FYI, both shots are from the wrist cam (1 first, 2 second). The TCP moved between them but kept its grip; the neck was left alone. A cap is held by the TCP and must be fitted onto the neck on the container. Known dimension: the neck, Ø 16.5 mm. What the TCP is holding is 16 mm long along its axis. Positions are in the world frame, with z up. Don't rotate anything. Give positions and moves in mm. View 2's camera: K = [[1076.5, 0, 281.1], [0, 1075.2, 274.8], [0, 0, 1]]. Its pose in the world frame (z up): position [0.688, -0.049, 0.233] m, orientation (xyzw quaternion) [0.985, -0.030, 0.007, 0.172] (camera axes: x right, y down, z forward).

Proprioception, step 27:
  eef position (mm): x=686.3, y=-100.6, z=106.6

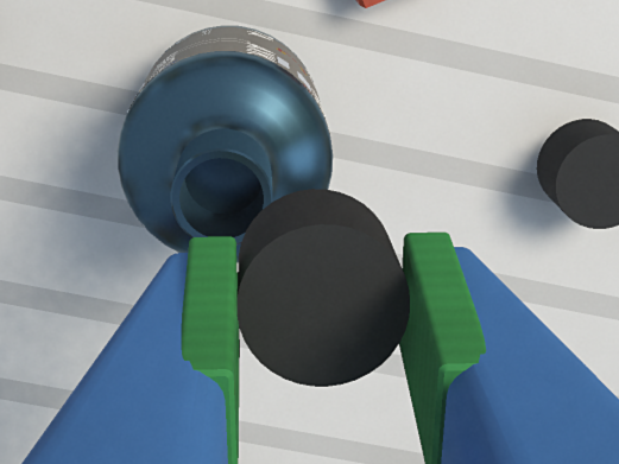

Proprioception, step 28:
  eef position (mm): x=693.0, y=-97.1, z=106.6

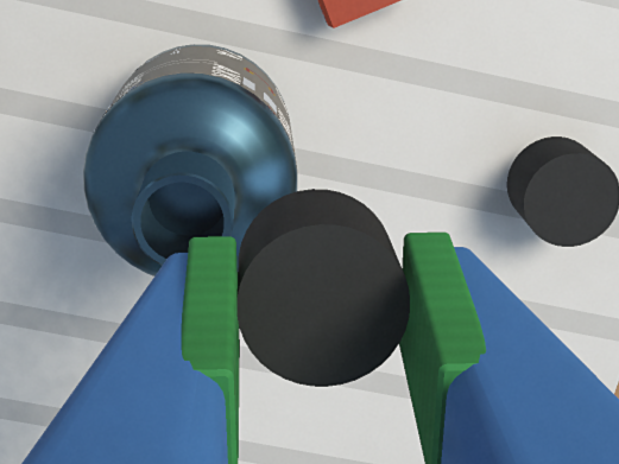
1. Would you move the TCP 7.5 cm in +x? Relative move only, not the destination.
x=75.0, y=0.0, z=0.0
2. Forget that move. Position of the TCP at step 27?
x=686.3, y=-100.6, z=106.6
